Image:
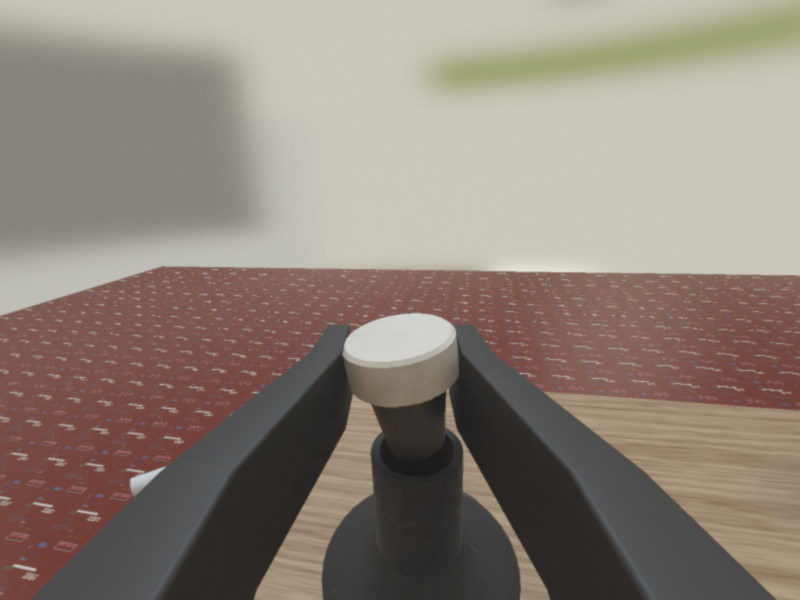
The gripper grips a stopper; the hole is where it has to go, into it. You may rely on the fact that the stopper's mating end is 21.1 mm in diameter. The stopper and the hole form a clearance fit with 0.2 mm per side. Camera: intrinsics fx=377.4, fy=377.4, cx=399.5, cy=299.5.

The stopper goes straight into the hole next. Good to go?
Not yet. Tilt the stopper's back end 7 degrees right, pivoting on its lower end. Then push it straight in.
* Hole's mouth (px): [416, 448]
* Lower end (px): [416, 439]
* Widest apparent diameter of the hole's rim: 75 px
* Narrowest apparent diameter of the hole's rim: 52 px
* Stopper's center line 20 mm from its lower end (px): [405, 378]
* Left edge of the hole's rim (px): [379, 448]
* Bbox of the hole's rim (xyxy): [379, 424, 454, 476]
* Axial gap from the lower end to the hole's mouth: 2.8 mm
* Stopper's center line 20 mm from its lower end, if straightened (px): [414, 377]
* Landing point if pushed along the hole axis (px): [416, 447]
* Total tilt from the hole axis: 7 degrees
